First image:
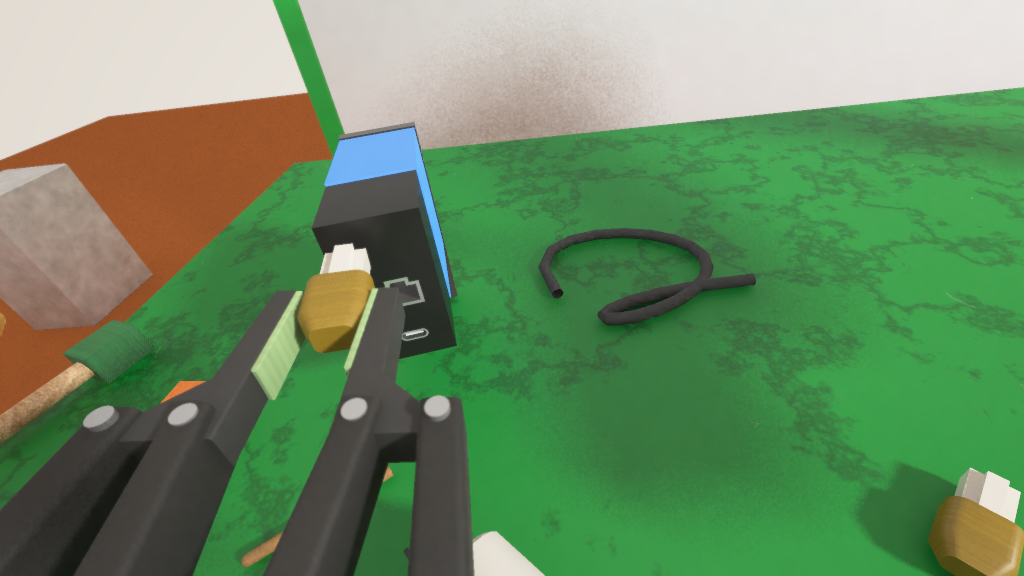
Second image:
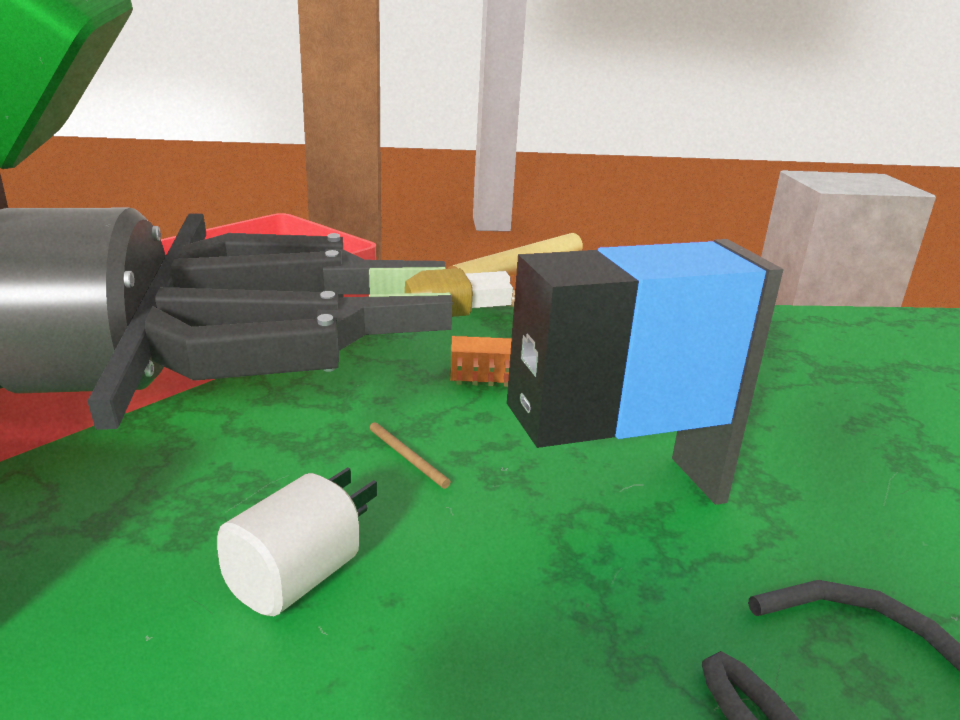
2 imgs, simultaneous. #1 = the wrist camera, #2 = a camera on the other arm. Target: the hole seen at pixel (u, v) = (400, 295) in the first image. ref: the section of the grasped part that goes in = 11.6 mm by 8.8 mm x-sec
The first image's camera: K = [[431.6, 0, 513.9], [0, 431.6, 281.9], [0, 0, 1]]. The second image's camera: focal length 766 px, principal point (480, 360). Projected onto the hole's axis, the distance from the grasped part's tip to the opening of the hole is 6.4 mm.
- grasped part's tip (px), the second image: (506, 288)
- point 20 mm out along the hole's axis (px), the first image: (400, 334)
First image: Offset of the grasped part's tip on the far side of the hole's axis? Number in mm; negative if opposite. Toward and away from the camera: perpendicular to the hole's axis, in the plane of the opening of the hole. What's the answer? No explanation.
-16.9
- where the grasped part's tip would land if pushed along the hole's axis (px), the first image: (350, 248)
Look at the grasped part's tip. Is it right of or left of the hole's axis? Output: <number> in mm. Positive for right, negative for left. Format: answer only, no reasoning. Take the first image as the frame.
-16.9
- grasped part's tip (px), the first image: (348, 259)
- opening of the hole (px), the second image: (529, 355)
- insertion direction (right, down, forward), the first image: [-0.20, -0.58, 0.79]
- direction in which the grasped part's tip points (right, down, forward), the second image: [0.95, -0.09, 0.29]
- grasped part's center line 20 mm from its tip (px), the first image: (341, 300)
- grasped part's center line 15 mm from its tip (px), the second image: (465, 291)
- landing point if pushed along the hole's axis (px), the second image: (524, 287)
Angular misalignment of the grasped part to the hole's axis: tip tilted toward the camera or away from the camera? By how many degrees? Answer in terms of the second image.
0°
